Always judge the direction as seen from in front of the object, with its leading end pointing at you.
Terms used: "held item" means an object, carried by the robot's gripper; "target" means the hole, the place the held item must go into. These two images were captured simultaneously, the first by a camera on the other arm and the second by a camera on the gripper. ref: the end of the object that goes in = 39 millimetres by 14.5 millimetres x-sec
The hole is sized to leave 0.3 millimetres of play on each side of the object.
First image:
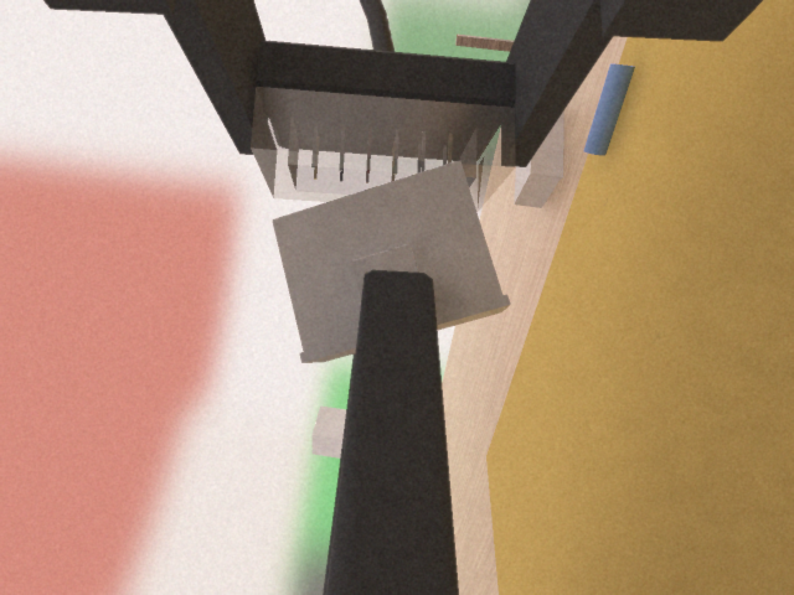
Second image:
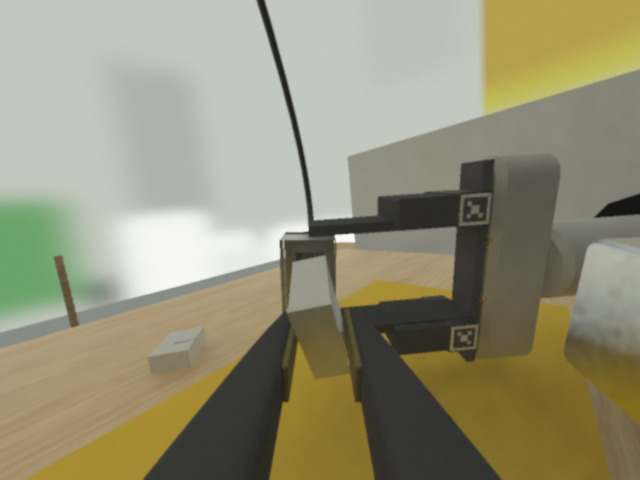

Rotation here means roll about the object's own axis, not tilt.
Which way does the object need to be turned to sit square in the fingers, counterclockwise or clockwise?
Counterclockwise
